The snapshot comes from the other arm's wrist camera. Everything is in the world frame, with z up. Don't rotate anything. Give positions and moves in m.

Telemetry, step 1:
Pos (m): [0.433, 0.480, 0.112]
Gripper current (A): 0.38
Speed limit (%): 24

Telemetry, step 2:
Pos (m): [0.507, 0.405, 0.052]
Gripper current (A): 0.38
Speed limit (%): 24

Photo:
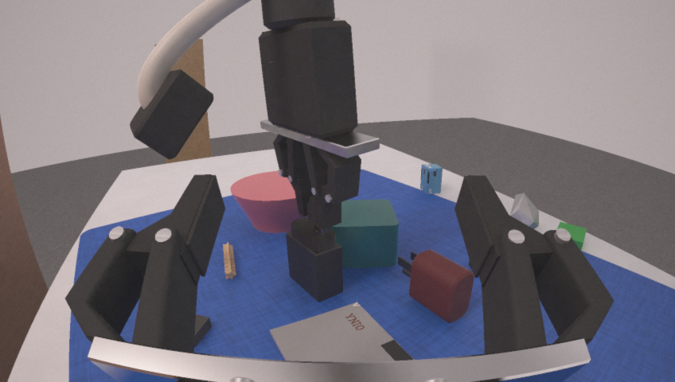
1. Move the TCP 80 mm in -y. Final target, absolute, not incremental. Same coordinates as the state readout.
[0.507, 0.325, 0.052]
